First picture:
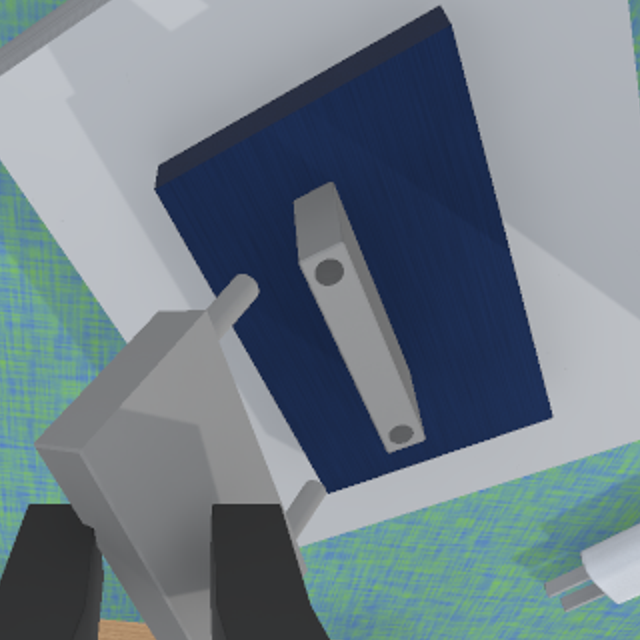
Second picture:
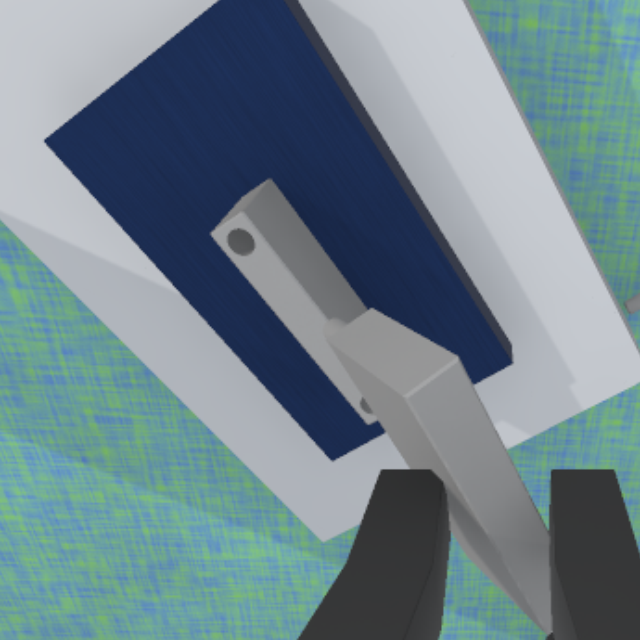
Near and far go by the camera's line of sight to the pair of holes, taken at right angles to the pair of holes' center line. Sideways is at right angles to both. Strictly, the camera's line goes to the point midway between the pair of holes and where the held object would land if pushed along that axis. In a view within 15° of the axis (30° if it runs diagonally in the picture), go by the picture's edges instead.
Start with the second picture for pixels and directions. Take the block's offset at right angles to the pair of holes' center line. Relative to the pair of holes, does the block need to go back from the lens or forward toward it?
Forward toward the lens, 1.3 mm.
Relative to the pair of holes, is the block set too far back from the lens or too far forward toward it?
Too far back from the lens, 1.3 mm.
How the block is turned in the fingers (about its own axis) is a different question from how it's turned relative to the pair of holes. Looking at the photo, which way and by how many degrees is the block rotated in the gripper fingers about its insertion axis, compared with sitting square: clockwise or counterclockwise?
counterclockwise, 25°
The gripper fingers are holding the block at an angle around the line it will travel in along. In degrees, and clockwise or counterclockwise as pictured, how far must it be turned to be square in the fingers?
25 degrees, clockwise
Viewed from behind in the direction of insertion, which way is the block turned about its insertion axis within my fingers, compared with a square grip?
Anticlockwise
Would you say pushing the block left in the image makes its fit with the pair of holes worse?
No
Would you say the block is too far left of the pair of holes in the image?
No
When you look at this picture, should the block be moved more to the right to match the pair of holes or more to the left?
left
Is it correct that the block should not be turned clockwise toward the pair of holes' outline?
Yes
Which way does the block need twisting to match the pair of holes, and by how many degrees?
Counterclockwise, 7°
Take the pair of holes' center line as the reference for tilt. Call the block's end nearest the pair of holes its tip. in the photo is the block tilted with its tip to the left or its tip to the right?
left
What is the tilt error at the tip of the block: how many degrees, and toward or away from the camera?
19° away from the camera
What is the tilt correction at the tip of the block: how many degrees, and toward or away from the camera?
19° toward the camera
